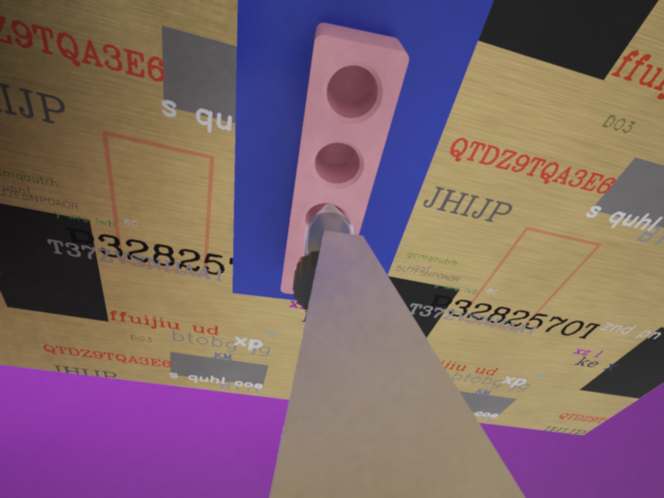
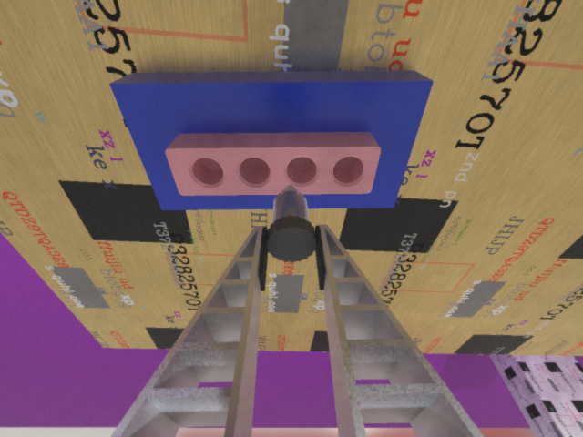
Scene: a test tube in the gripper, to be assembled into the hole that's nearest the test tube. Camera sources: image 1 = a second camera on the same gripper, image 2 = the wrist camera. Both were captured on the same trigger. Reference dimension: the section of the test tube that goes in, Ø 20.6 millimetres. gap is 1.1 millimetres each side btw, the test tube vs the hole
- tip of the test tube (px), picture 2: [289, 188]
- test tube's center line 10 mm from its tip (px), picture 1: [329, 220]
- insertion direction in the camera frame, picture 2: [-0.01, -0.64, 0.76]
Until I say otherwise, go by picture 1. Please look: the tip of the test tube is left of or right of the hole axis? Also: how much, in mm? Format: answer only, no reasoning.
4.1 mm left
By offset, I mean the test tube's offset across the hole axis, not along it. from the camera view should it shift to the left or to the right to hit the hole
to the right
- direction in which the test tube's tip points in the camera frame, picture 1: [0.00, -0.63, 0.77]
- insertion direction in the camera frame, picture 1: [-0.01, -0.65, 0.76]
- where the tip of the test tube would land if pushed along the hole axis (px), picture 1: [329, 181]
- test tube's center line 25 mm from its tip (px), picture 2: [290, 211]
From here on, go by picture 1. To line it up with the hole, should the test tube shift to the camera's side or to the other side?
the camera's side
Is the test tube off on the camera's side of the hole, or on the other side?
the other side
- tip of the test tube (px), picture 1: [329, 208]
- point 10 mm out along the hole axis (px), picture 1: [337, 175]
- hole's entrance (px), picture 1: [337, 165]
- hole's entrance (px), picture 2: [301, 171]
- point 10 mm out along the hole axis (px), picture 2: [302, 179]
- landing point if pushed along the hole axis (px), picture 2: [289, 169]
